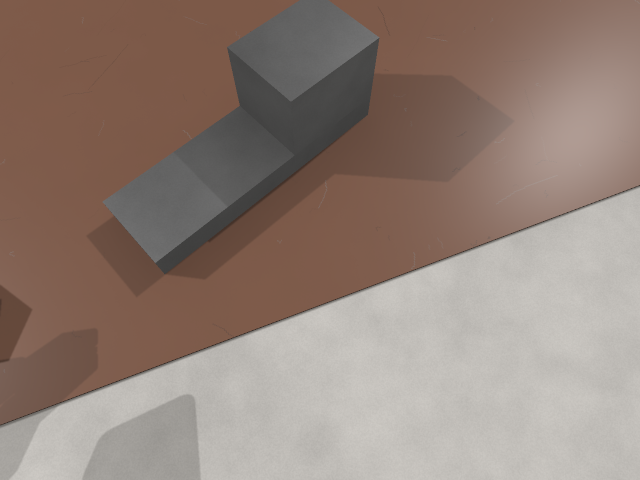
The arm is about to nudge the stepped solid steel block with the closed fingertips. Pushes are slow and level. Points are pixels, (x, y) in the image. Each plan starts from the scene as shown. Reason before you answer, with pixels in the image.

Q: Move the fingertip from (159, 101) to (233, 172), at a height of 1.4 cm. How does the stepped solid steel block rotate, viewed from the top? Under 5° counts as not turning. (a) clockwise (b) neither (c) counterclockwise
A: Center of mass: (275, 114)
Looking along the push, its line passes 3.9 cm right of the center of mass.
Pushing on the right turns it counterclockwise.
Answer: c

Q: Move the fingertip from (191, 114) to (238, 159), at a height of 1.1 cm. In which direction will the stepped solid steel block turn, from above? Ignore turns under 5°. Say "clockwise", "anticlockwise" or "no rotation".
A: Center of mass: (275, 114)
Looking along the push, its line passes 3.1 cm right of the center of mass.
Pushing on the right turns it counterclockwise.
Answer: anticlockwise

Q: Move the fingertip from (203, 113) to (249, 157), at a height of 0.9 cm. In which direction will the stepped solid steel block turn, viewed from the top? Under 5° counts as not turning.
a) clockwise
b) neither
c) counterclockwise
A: Center of mass: (275, 114)
Looking along the push, its line passes 2.4 cm right of the center of mass.
Pushing on the right turns it counterclockwise.
Answer: c

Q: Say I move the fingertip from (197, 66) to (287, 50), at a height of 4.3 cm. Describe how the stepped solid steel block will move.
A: Center of mass: (275, 114)
Looking along the push, its line passes 2.6 cm left of the center of mass.
Pushing on the left turns it clockwise.
Answer: It slides, and turns clockwise by about 25° (seen from above).

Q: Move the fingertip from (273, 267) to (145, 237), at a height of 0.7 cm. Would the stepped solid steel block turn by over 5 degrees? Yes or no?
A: Center of mass: (275, 114)
Looking along the push, its line passes 8.3 cm left of the center of mass.
Pushing on the left turns it clockwise.
Answer: Yes
